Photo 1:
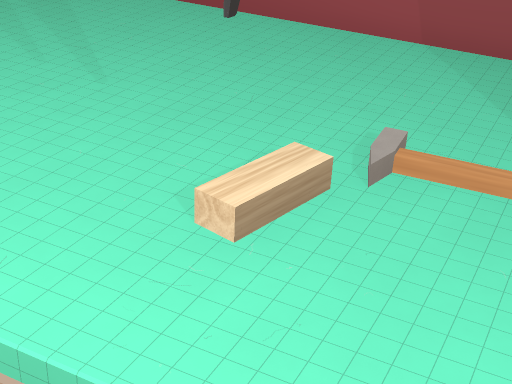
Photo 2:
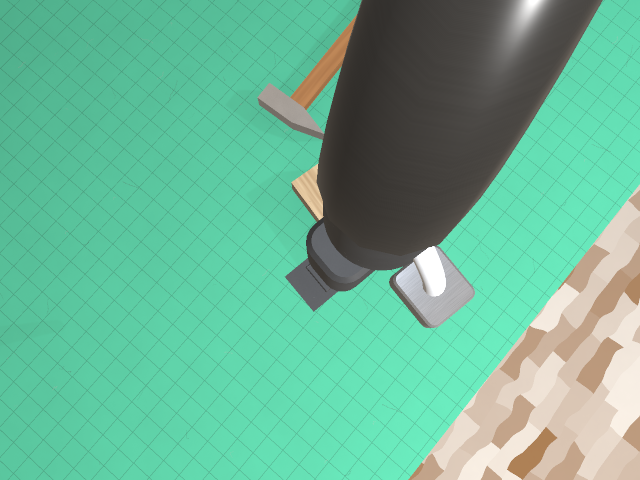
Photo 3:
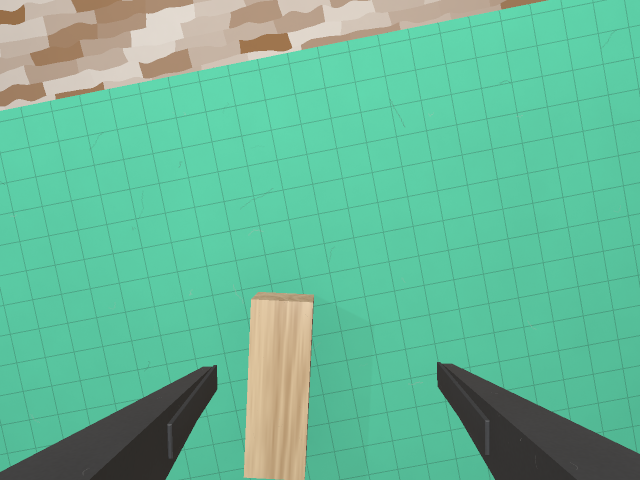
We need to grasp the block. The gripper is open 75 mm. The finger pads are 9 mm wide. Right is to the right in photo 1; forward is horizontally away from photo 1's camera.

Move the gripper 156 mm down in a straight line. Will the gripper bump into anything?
Yes
